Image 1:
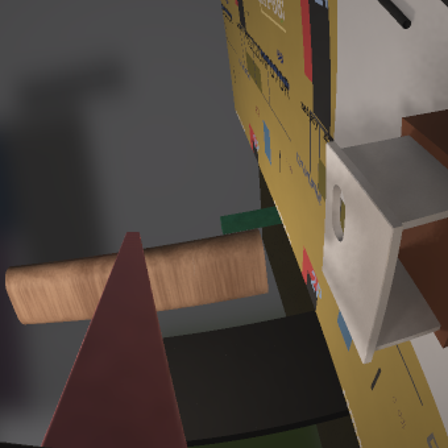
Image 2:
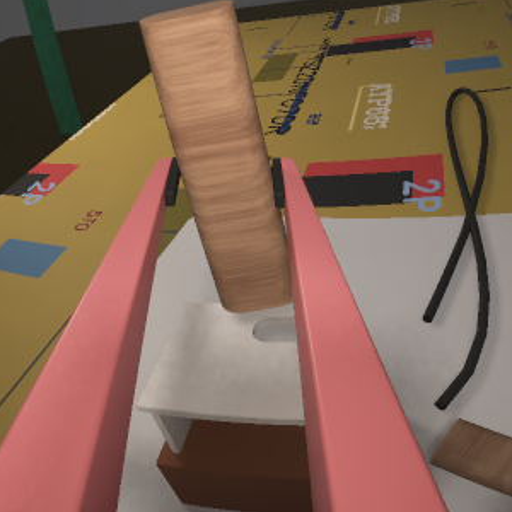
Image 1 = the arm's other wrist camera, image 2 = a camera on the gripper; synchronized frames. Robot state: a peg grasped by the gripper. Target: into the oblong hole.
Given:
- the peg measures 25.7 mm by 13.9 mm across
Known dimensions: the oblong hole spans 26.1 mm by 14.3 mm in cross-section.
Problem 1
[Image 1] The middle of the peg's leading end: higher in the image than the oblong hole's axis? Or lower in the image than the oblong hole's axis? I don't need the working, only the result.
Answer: Lower

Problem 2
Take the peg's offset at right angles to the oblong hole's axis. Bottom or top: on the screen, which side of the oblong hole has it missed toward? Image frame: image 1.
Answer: bottom

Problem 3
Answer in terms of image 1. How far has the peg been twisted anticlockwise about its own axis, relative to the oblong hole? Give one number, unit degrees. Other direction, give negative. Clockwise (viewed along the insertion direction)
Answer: 13

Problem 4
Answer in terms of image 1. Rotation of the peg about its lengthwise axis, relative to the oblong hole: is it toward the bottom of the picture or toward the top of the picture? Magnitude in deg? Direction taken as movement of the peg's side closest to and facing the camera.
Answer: 13° up

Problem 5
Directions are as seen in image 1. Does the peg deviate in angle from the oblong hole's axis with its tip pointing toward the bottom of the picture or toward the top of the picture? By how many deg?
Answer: 0°

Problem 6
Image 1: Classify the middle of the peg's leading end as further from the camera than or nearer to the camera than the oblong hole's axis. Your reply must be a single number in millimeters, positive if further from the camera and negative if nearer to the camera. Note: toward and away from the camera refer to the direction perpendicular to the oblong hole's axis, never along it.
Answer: -15.1

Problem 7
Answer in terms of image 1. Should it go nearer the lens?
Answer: No

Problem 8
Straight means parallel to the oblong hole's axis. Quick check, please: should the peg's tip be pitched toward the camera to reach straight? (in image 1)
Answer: No

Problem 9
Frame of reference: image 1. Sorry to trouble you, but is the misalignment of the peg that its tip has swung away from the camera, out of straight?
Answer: No
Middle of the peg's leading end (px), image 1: (262, 261)
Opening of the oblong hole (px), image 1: (338, 213)
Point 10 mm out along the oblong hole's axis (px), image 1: (315, 218)
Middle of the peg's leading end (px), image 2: (260, 296)
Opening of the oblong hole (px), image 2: (285, 329)
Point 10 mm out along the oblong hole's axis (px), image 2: (281, 312)
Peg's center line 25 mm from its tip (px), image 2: (243, 236)
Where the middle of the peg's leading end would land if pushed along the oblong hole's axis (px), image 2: (279, 365)
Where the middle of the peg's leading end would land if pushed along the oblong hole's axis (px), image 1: (356, 240)
